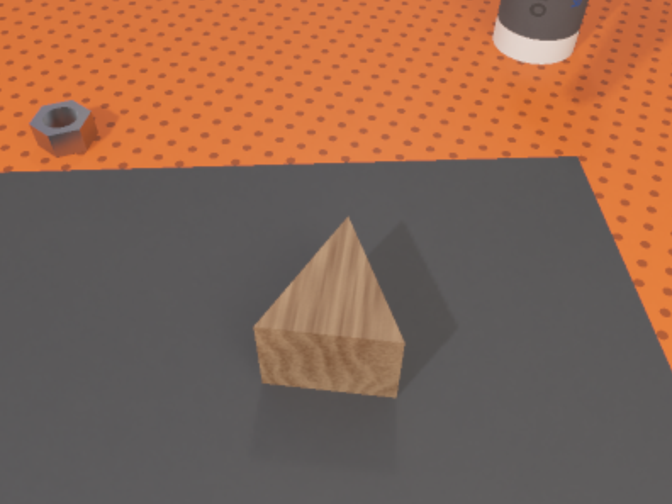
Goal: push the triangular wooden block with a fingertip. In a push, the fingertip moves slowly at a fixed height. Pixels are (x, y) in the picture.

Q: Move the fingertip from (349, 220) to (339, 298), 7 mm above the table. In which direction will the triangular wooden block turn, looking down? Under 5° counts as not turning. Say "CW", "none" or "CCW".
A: none

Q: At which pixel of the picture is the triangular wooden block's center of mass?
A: (335, 321)

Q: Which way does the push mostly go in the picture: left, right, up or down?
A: down
